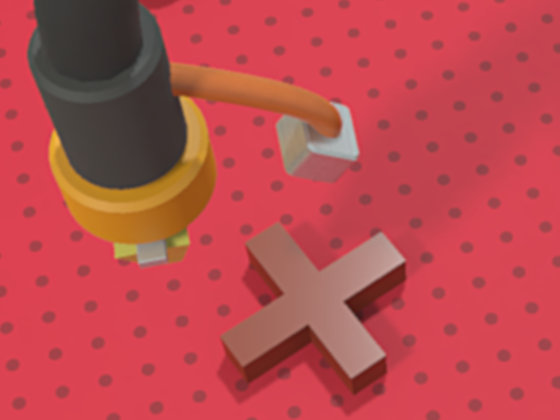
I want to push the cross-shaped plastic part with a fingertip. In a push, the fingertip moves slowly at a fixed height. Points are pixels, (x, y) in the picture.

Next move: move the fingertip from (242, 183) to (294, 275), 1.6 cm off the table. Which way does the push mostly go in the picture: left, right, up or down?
down

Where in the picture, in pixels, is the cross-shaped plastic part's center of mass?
(315, 307)

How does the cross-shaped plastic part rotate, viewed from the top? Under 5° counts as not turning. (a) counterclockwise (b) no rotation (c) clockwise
b
